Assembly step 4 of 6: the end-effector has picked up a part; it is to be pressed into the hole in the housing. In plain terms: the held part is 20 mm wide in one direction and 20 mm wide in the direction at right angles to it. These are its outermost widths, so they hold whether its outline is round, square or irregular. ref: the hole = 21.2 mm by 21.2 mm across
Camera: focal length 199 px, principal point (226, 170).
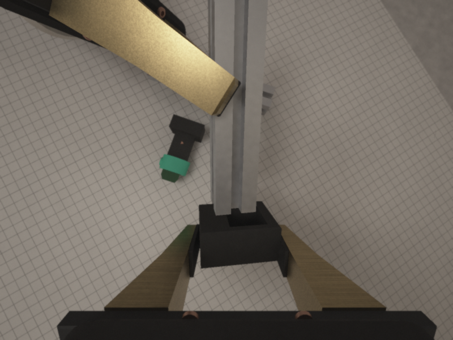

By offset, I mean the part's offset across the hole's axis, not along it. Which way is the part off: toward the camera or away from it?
Toward the camera, 10 mm.

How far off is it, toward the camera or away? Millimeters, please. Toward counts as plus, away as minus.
+10 mm

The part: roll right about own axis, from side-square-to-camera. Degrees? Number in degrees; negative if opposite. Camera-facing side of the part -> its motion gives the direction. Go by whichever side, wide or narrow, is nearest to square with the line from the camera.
+13

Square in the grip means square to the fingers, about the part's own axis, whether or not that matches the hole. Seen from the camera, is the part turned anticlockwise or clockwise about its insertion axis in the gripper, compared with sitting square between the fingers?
Anticlockwise
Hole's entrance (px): (244, 215)
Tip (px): (231, 204)
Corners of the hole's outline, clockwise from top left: (224, 208), (256, 206), (267, 224), (229, 227)
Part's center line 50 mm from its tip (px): (233, 106)
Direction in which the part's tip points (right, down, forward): [-0.01, 0.96, 0.29]
